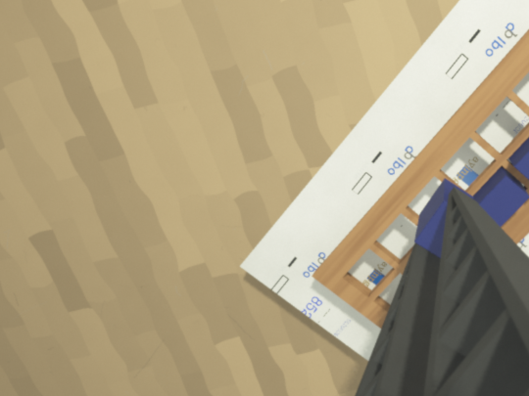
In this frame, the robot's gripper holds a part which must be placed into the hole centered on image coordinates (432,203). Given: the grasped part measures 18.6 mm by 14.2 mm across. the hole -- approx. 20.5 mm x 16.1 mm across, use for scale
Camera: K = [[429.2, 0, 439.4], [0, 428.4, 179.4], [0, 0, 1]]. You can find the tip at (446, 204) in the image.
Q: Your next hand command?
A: Turn the part 7.4° clockwise, as seen from its rear end. Shift the part 5.8 mm to the left and 5.8 mm further from the camera. Then slide it straight in.
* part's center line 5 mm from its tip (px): (446, 208)
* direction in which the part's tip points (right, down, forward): [0.02, -0.27, 0.96]
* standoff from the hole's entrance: 18.5 mm
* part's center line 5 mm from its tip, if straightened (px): (446, 208)
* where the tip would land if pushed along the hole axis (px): (446, 192)
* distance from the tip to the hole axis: 8.2 mm
